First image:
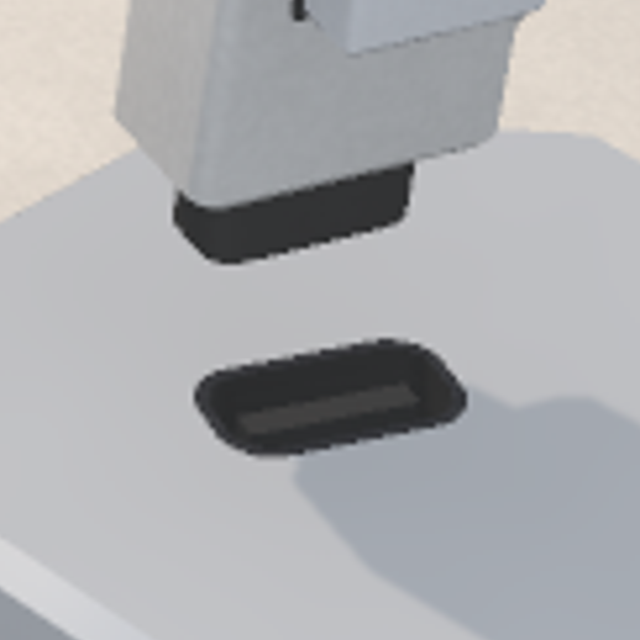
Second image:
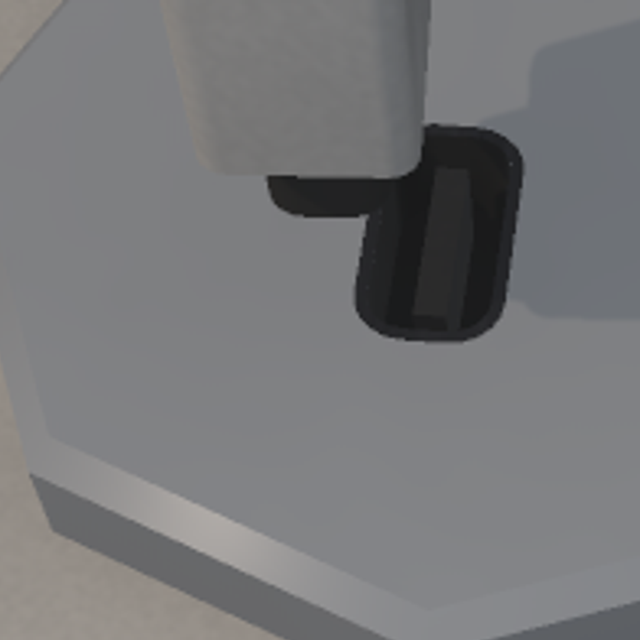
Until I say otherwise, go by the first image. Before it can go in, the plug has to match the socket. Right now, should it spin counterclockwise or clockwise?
clockwise
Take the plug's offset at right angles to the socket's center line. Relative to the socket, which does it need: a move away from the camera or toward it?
toward
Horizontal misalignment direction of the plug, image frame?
left
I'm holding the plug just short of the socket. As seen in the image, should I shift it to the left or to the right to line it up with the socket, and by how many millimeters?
To the right, 4.1 mm
